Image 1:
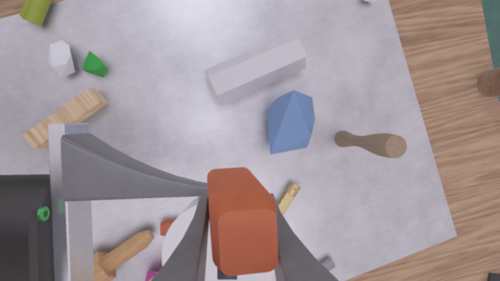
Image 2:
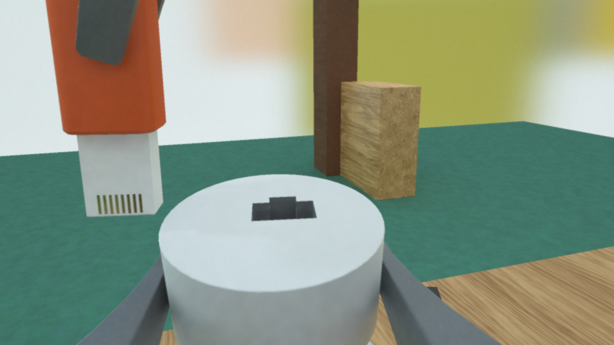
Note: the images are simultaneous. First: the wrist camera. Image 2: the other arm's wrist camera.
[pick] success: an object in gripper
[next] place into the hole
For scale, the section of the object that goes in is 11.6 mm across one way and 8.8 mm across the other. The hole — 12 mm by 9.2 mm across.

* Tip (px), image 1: (226, 182)
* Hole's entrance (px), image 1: (226, 262)
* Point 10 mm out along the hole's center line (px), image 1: (223, 275)
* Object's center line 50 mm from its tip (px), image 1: (244, 230)
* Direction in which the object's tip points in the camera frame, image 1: [-0.14, -0.06, 0.99]
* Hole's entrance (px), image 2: (283, 210)
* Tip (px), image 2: (126, 210)
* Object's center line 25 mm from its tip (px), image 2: (112, 71)
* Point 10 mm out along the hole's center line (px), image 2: (282, 162)
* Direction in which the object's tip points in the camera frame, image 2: [0.00, 0.97, 0.23]
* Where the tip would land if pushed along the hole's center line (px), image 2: (128, 216)
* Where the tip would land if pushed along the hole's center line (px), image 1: (226, 181)

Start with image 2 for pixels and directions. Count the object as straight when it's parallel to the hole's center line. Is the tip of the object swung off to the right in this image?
No.

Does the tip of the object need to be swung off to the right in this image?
Yes.

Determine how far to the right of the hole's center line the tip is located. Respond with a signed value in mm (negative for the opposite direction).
-28.3

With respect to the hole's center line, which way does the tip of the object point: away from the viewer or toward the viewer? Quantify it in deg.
Toward, 10°

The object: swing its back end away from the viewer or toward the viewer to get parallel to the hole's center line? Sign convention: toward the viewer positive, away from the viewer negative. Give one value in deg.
10
